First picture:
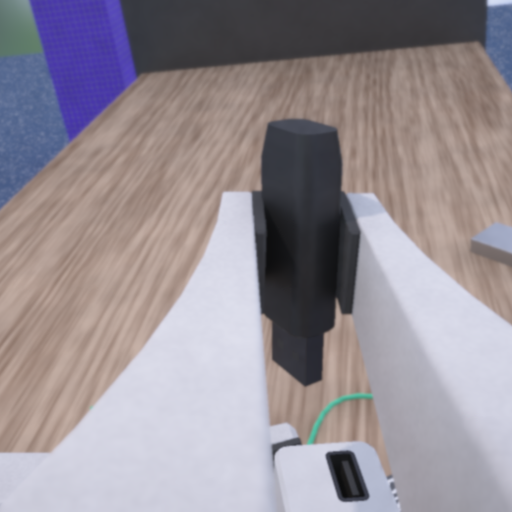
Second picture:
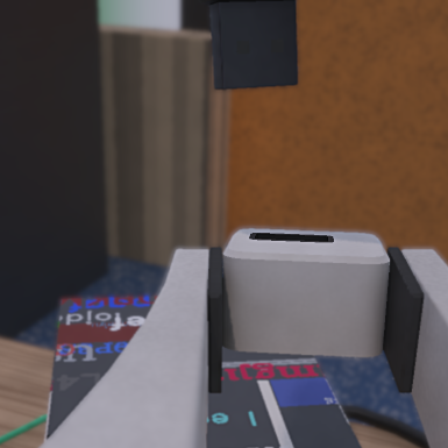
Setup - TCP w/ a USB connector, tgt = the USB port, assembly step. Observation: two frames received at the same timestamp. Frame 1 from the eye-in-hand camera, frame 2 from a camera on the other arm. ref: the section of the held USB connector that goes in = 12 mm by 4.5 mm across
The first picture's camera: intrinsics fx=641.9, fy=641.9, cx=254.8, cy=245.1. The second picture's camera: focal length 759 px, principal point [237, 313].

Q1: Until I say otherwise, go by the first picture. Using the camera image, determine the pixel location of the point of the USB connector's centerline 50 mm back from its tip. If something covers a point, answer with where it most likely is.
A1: [301, 130]
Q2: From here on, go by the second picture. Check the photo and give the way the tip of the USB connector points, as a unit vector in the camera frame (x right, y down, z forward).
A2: [0.05, 0.95, 0.30]
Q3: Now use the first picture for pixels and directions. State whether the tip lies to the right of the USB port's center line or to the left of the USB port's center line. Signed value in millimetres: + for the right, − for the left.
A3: -12.7
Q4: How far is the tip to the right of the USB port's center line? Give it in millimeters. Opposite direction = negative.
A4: -12.7
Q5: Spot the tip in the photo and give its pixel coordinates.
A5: [296, 370]
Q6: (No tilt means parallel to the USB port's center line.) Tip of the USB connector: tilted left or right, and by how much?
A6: Right by 2.7°
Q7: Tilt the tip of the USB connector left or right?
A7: Left
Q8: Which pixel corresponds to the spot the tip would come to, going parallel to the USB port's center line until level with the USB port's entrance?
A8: [289, 458]
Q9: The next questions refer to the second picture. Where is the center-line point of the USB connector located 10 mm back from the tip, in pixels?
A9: [253, 16]
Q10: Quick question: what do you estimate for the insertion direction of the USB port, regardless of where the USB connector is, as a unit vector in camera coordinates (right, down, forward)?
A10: [-0.02, 0.96, 0.28]
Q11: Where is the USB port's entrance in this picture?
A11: [291, 237]
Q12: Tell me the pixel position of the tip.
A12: [256, 87]
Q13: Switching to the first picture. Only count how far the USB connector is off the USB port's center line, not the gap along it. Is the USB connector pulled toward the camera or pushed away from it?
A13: pushed
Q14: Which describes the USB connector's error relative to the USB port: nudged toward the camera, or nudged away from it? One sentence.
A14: It's nudged away from the camera.
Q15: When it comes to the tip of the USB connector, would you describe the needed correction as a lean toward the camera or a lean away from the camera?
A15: Away
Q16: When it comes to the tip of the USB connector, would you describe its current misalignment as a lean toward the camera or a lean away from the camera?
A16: Toward
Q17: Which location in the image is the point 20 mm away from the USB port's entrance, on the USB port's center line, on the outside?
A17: [355, 403]
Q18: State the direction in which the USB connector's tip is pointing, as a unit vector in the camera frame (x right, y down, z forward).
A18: [0.01, 0.92, 0.39]
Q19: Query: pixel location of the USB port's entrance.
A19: [346, 475]
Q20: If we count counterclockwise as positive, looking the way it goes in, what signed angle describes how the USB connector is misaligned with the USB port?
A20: 25.2°
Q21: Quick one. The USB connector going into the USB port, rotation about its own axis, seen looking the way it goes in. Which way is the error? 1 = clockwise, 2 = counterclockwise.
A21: 2
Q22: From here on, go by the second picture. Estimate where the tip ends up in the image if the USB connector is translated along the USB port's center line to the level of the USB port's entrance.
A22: [251, 249]
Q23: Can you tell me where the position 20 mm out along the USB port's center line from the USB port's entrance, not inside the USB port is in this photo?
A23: [296, 117]
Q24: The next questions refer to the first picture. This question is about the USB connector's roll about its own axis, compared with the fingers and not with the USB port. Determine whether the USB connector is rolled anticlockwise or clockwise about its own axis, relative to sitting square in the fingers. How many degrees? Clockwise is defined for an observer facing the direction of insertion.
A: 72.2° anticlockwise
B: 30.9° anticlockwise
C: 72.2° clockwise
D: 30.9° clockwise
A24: B
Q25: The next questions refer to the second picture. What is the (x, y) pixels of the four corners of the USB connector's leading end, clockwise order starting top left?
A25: [213, 90], [287, 85], [299, 85], [223, 90]
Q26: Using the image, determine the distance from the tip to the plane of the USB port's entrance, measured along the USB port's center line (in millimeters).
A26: 24.4 mm
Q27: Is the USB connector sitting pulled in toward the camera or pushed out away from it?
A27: Pulled in toward the camera, 11.2 mm.
